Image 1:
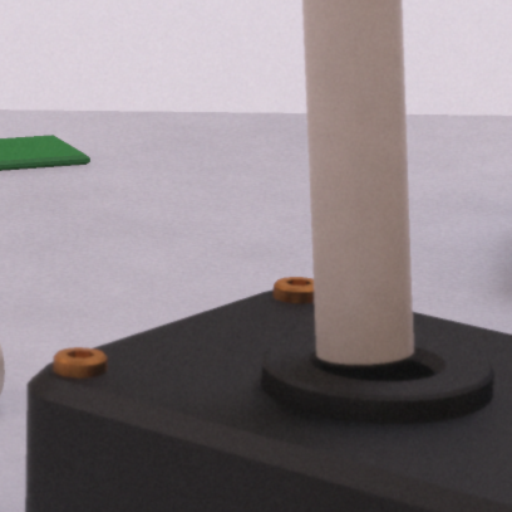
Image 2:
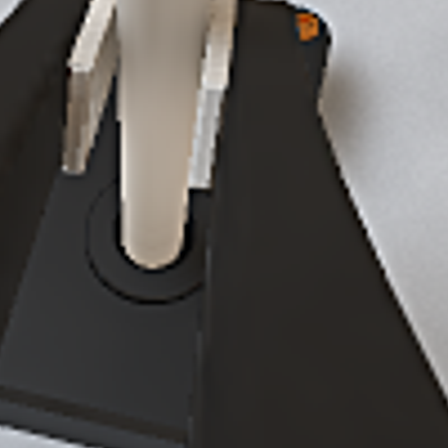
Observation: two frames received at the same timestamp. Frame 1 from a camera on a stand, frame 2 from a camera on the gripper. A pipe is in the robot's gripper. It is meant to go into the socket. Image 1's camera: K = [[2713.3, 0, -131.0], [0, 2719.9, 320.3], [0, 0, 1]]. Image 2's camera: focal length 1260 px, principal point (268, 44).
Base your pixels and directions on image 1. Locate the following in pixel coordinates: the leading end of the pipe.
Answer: (365, 352)
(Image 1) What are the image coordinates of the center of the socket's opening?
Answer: (377, 361)
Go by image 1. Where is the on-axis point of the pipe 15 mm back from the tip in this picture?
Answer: (359, 198)
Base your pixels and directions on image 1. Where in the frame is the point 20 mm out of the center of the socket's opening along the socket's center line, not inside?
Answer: (388, 157)
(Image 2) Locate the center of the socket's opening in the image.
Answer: (154, 231)
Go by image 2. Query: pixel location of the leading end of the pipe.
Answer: (152, 238)
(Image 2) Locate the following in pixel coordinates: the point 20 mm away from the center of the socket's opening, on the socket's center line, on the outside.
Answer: (159, 180)
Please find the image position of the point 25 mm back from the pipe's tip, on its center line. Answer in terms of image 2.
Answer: (155, 189)
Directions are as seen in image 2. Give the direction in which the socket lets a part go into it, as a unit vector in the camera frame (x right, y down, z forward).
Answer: [-0.11, 0.50, 0.86]
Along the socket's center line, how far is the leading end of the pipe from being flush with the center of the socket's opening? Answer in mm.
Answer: 0.6 mm
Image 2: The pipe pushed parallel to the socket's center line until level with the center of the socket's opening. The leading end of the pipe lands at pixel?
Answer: (152, 240)
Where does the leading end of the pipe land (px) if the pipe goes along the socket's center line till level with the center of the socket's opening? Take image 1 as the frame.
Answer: (364, 358)
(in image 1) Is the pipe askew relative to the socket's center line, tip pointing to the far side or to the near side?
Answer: Near side
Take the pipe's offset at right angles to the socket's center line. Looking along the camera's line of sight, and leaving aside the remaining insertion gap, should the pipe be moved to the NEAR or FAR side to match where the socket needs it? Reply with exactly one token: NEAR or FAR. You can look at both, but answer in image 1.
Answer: NEAR
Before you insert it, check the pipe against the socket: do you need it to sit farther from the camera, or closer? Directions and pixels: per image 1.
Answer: Closer
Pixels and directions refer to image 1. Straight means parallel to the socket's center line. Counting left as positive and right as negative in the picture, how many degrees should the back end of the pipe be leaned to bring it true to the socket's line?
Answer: -5°
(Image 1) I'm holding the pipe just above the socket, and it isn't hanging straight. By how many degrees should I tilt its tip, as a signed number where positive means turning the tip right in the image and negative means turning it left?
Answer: -5°
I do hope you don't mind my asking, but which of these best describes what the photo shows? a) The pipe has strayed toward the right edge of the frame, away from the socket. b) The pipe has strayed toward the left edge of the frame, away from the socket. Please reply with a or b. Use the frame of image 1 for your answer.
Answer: b
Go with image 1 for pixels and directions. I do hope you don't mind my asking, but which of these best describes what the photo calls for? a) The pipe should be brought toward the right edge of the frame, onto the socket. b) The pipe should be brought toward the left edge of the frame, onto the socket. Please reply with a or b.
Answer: a
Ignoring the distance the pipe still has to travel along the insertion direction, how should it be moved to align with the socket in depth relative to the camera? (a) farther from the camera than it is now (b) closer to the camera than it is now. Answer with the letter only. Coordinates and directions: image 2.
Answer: a
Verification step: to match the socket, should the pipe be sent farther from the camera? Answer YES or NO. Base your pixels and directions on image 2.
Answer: YES
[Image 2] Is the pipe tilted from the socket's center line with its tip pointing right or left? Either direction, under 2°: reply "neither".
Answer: neither
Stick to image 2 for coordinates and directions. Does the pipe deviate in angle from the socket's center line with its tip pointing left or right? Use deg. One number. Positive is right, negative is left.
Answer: 1
